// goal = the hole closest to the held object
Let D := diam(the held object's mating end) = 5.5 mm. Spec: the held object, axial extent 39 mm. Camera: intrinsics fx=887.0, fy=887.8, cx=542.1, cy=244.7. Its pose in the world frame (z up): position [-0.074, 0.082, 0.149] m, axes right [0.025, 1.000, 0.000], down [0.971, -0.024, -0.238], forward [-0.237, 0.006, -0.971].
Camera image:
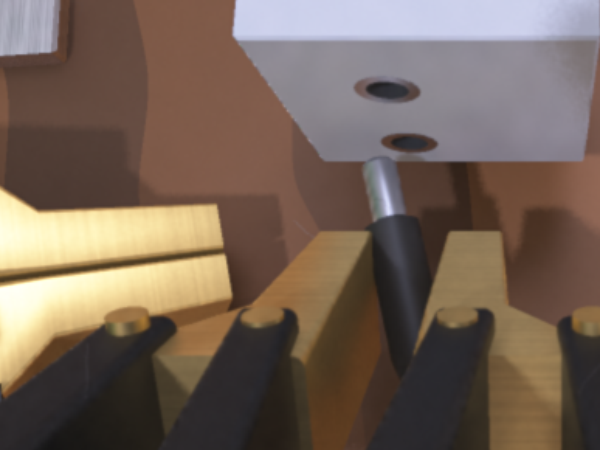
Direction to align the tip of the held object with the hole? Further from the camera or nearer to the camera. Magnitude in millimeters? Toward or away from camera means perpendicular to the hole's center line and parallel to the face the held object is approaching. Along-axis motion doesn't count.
2 mm further
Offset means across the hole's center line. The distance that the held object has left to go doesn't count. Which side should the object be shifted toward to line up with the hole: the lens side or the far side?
the far side
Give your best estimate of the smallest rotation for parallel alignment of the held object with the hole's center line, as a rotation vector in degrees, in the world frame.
[0, 1, -14]
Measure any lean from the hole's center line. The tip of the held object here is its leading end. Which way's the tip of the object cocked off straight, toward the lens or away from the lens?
Away
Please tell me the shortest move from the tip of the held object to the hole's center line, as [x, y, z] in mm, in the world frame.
[0.1, 4.4, -3.1]
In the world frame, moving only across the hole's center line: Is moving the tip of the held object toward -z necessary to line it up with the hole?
Yes
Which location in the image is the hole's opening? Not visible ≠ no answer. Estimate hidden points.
(409, 143)
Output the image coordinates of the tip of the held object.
(378, 160)
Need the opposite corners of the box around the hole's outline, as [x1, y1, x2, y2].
[390, 136, 428, 149]
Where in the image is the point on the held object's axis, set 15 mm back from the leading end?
(396, 249)
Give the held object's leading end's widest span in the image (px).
24
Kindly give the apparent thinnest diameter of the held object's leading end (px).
9
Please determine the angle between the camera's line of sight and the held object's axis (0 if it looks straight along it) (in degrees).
69
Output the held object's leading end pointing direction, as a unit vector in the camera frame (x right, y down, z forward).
[-0.24, -0.94, 0.24]
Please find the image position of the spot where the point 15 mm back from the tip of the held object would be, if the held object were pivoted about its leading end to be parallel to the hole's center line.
(373, 252)
